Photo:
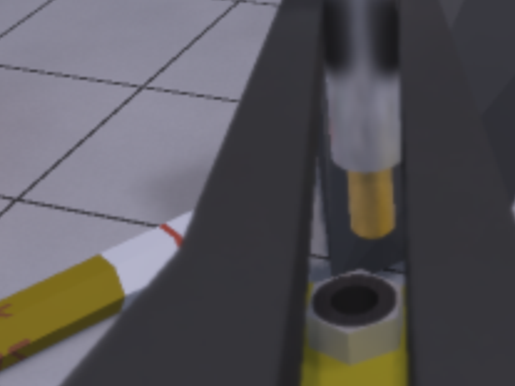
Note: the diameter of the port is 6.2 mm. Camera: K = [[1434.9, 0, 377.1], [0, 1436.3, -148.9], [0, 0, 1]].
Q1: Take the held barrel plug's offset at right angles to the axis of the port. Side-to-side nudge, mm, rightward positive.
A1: -3 mm

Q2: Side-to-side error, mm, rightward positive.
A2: 3 mm
